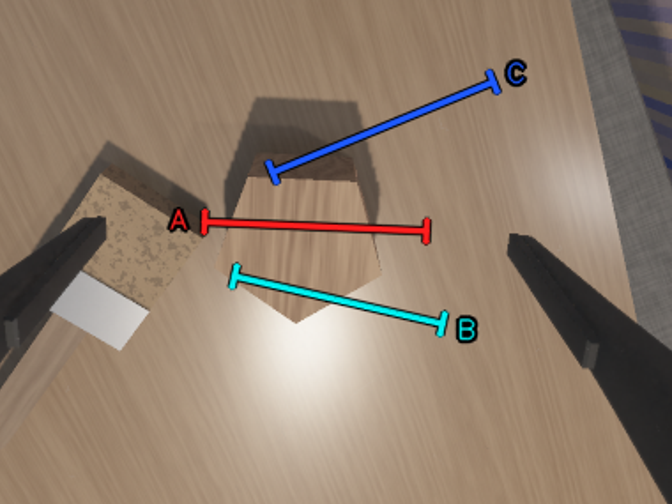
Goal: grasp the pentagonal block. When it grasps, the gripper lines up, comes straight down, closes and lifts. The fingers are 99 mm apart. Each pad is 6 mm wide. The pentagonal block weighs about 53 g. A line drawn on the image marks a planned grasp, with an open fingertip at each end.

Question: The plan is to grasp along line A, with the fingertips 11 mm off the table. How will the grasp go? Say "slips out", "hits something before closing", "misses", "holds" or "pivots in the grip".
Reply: holds
